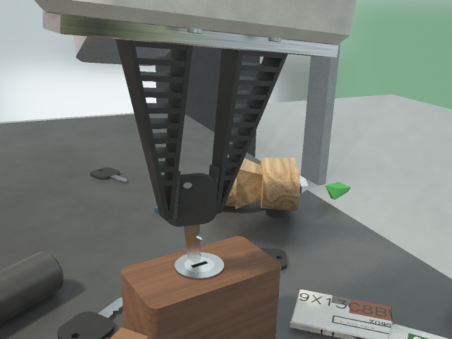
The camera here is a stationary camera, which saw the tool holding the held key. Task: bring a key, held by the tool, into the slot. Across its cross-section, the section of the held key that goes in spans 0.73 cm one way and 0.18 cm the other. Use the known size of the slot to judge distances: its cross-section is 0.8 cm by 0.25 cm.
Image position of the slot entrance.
(199, 264)
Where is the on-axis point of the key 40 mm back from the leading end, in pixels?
(187, 180)
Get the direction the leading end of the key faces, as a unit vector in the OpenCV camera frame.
[0.07, 0.92, 0.39]
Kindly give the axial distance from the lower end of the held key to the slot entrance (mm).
1.4 mm
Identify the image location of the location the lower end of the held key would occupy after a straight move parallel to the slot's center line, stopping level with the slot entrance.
(196, 264)
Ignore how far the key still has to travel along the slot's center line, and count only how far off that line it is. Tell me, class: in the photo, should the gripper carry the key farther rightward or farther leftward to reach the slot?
It should carry it farther rightward.
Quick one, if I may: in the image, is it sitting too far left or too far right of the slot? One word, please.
left
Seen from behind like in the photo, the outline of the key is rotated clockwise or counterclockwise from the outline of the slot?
clockwise
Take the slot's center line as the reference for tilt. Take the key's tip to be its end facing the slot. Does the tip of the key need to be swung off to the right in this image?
No.
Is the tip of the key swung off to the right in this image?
Yes.
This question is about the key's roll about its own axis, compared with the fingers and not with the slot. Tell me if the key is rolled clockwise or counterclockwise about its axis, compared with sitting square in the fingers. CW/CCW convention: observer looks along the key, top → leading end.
Clockwise
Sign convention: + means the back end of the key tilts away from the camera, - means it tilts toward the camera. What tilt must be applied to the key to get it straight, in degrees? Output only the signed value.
+3
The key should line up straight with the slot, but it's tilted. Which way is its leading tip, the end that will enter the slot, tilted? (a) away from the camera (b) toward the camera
a
